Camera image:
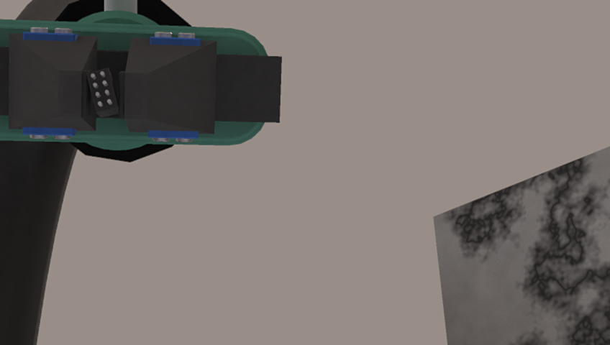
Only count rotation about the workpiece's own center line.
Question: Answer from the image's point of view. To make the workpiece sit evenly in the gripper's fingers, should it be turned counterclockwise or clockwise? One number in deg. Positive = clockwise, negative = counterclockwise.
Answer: 15

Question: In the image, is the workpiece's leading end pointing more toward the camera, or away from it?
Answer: toward

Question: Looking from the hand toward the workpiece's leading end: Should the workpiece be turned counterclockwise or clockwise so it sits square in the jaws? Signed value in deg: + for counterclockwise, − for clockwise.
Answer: 15

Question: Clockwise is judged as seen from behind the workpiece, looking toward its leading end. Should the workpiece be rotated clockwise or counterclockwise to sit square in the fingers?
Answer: counterclockwise

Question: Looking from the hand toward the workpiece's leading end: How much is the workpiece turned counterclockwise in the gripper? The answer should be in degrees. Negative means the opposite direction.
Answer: -15
